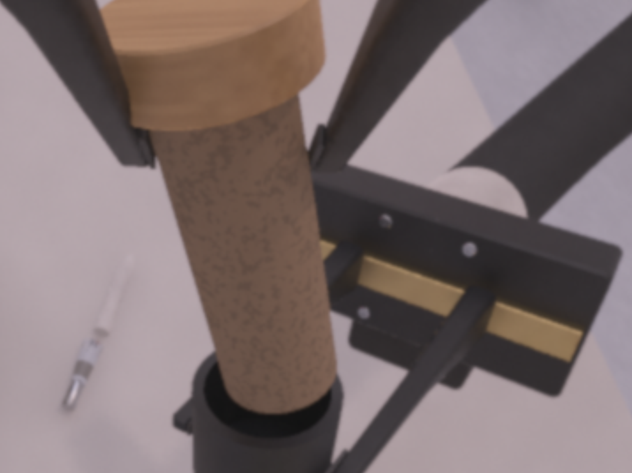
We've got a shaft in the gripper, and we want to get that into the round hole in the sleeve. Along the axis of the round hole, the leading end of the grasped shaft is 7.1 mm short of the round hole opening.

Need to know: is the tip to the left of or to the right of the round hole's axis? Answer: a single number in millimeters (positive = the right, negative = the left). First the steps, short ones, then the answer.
Tip at x=280, y=369, round hole at x=267, y=388
Gap along the axis ≈ 7.1 mm
Pushed straight in, it lands at x=278, y=389
Its miss has a component of 10.7 px to the right
Scale that way ≈ 3.93 px/mm
Offset = 10.7 / 3.93 = 2.7 mm
Answer: 2.7
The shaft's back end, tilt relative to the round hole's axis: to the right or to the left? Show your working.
Tip at x=280, y=369
50 mm back along its center line: x=242, y=196
If it were straight, that would be at x=298, y=192
The difference has a component of 55.6 px to the left
At about 5.01 px/mm, that's 55.6 / 5.01 = 11.1 mm
Its back end leans asin(11.1 / 50) = 13° that way, so its tip points to the right
Answer: left
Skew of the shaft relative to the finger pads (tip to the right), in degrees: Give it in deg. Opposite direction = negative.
13
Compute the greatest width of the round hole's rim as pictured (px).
128 px
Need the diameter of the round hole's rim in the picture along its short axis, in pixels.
93 px
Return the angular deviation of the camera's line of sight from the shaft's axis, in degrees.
45 degrees
